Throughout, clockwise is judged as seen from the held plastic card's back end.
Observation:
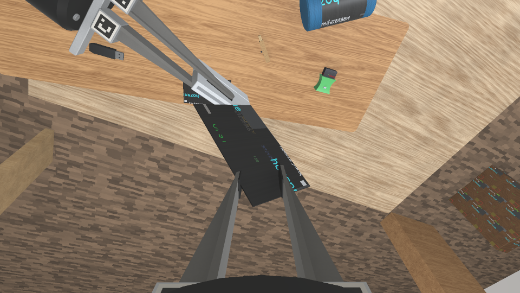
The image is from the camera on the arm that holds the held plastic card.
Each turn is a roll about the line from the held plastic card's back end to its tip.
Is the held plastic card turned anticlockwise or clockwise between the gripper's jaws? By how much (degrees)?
33° clockwise
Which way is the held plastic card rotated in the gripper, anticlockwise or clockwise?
clockwise
